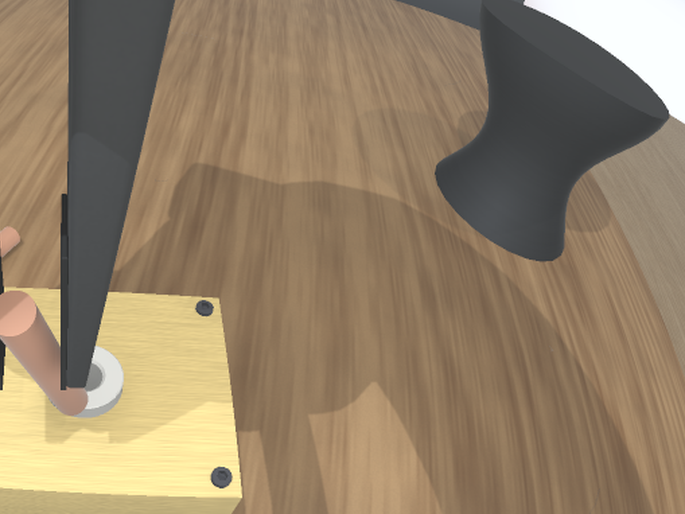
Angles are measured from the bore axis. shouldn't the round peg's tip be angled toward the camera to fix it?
yes
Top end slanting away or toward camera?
toward
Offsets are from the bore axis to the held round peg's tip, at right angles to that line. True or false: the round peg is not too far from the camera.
True
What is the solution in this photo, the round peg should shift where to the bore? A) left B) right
B
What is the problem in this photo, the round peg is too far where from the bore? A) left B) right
A
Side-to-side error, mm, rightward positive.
-3 mm
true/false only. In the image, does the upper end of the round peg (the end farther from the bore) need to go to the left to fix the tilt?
false
